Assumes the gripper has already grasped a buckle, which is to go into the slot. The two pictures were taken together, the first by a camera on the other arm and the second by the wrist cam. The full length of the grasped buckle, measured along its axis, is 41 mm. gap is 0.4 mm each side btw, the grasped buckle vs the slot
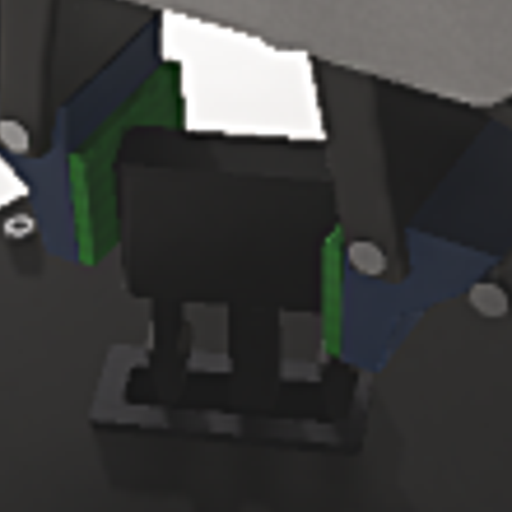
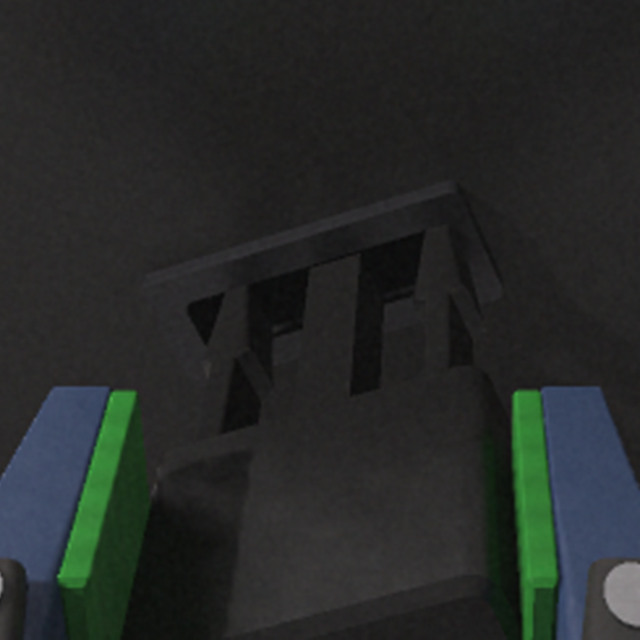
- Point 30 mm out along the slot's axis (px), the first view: (225, 223)
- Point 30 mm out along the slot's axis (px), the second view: (293, 558)
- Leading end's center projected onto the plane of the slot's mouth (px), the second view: (347, 280)
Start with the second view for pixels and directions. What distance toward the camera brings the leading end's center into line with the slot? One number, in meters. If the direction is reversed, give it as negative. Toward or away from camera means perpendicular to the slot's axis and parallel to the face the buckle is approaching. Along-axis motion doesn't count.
-0.0020
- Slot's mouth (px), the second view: (321, 293)
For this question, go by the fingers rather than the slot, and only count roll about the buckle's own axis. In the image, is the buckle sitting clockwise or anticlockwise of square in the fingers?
anticlockwise
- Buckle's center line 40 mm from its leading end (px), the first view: (249, 157)
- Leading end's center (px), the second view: (347, 281)
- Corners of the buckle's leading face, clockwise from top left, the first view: (167, 366), (354, 383), (347, 419), (158, 401)
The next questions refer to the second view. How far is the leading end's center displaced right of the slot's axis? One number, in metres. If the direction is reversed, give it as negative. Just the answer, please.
0.0027
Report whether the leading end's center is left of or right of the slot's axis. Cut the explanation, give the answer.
Right
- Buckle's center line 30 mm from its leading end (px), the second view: (325, 546)
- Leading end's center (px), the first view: (256, 392)
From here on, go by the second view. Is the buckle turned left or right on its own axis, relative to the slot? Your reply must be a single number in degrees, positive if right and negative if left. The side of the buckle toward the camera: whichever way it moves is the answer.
0
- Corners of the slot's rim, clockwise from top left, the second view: (181, 304), (437, 226), (462, 281), (211, 356)
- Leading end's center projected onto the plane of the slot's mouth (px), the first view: (256, 393)
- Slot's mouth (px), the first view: (232, 393)
